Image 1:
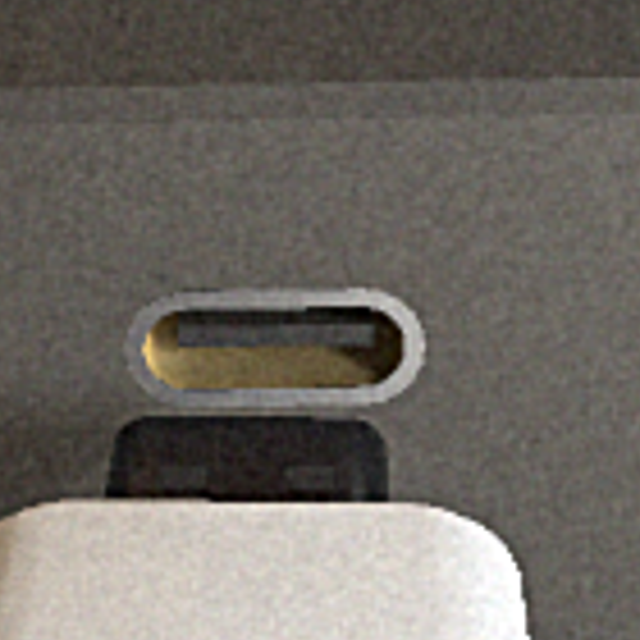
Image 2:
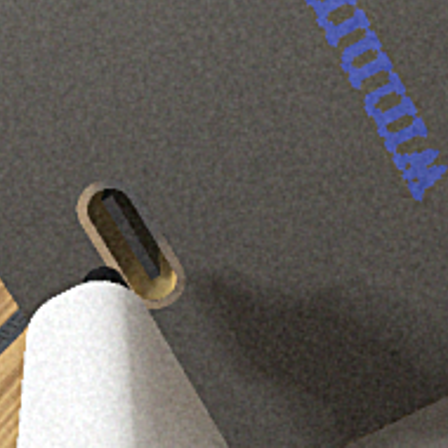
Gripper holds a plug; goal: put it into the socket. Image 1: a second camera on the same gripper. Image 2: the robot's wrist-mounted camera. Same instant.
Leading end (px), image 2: [127, 322]
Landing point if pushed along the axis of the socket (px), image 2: [126, 257]
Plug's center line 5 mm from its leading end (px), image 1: [243, 553]
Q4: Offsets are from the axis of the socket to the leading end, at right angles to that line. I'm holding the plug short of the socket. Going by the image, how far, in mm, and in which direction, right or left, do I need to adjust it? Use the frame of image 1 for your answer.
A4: 1 mm, right
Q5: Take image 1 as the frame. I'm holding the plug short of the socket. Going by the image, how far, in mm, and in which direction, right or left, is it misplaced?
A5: 1 mm, left
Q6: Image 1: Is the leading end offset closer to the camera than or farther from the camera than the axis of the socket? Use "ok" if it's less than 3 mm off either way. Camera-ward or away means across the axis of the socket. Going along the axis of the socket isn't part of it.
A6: ok
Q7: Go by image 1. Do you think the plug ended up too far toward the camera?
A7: Yes
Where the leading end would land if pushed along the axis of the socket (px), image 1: [255, 327]
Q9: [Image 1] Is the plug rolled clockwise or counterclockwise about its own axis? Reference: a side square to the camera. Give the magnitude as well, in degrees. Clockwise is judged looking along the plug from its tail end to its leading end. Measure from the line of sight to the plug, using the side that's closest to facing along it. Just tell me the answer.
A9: Counterclockwise, 3 degrees
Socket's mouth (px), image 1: [274, 347]
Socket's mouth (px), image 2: [131, 244]
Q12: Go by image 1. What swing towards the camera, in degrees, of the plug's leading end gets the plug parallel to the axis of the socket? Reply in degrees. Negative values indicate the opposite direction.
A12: -2
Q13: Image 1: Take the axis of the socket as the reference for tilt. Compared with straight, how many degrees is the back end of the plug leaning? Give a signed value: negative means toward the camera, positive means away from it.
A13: +2°
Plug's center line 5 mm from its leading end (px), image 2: [130, 375]
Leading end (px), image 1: [249, 448]
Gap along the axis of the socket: 7 mm
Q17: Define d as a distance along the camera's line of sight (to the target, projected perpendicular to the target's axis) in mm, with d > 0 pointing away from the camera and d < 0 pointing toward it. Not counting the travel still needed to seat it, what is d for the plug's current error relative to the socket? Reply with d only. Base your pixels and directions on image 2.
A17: 1
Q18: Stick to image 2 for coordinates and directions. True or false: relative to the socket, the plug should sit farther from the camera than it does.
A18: False
